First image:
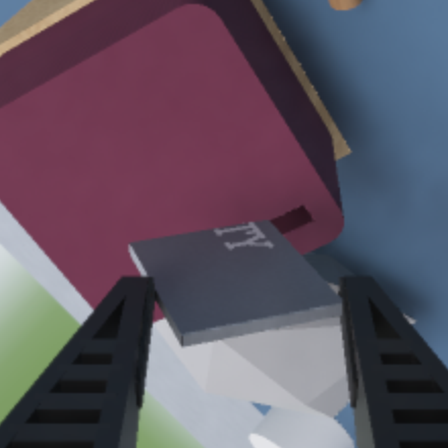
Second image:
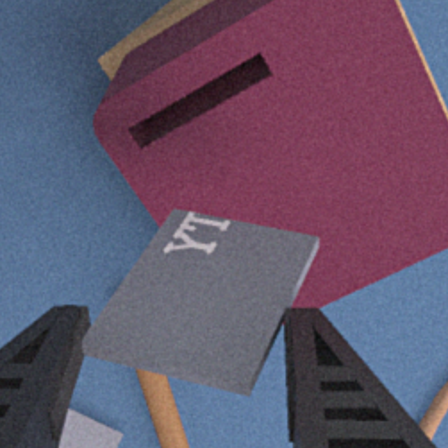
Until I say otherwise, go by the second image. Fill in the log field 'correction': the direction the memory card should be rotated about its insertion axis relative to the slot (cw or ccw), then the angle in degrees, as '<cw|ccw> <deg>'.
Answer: ccw 30
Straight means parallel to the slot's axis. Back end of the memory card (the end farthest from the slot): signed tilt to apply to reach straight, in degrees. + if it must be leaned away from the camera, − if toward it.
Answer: -13°
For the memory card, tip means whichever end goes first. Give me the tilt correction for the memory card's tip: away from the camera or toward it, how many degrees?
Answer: Away from the camera, 13°
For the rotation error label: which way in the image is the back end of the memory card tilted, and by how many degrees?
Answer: Left, 17°
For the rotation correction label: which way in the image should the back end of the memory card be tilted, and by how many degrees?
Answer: Right, 17°
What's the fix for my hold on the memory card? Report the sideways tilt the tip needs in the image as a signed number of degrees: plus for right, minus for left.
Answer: -17°
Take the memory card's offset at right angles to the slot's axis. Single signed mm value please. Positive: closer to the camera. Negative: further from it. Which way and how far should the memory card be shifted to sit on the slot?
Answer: 13
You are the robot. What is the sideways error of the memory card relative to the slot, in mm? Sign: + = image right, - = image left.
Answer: +10 mm
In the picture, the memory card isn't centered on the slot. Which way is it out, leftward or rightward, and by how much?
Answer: Rightward, 10 mm
